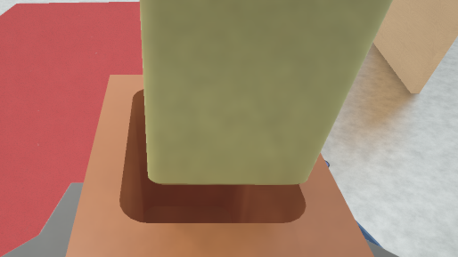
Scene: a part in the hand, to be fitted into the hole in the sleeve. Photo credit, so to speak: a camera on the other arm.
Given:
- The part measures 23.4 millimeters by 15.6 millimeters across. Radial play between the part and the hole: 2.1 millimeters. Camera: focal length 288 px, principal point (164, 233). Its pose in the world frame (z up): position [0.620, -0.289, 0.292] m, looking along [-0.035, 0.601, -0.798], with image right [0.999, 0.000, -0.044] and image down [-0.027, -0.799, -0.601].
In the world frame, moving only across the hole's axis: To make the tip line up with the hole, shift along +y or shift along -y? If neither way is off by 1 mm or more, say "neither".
neither

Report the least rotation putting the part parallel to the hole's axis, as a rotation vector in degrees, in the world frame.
[4, 0, 0]

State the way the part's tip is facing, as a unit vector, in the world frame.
[-0.05, -0.07, -1.00]

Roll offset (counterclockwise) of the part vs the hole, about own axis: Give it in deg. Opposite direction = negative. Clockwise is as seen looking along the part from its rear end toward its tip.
0.0

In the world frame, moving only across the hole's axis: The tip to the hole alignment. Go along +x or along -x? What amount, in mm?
1.1 mm -x

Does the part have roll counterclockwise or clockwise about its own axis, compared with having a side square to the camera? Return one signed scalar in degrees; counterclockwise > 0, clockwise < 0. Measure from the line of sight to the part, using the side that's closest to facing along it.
10.7

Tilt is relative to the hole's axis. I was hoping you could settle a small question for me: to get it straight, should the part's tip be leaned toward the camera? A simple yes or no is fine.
No
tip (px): (214, 127)
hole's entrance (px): (204, 140)
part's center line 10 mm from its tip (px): (228, 31)
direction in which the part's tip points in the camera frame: [-0.01, 0.65, 0.76]
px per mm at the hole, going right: 7.8
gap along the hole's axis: 1.9 mm
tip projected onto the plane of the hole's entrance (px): (212, 140)
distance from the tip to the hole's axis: 1.1 mm
